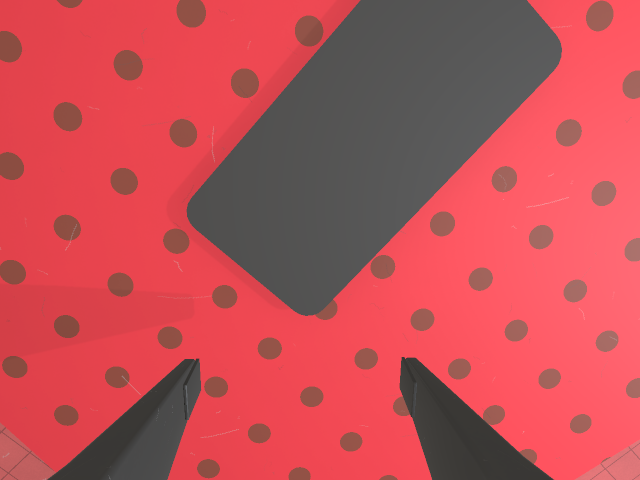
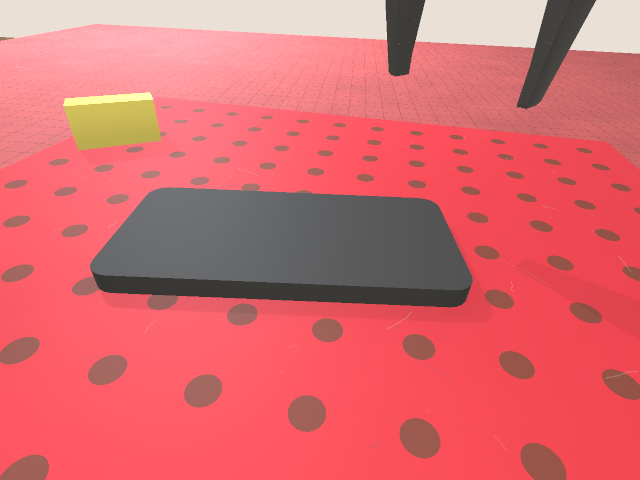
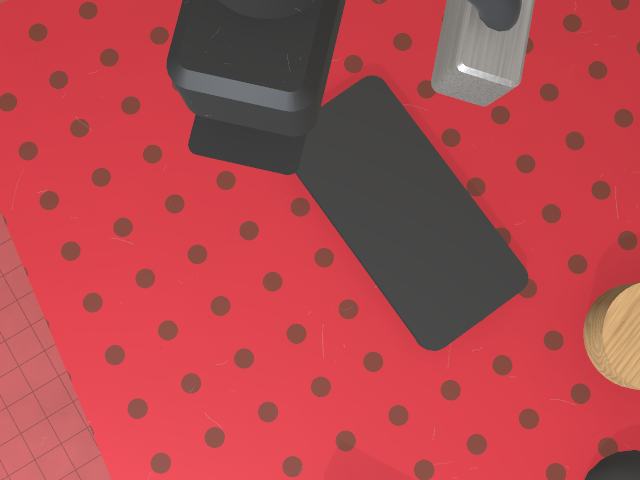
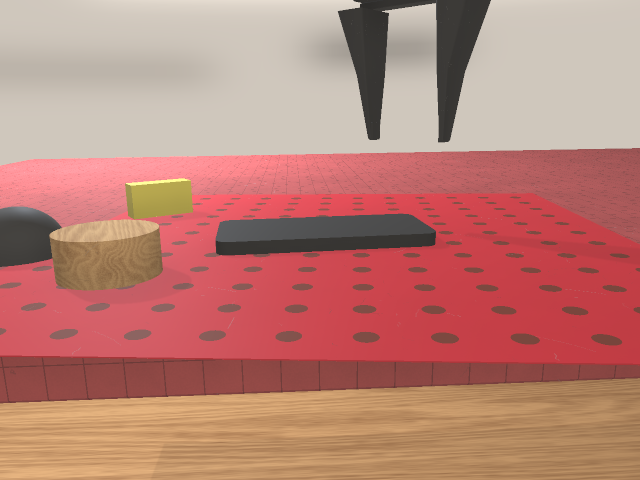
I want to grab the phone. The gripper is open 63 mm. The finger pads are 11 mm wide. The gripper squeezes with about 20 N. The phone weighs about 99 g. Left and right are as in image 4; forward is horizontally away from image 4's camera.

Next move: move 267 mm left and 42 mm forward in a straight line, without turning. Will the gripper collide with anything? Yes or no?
No
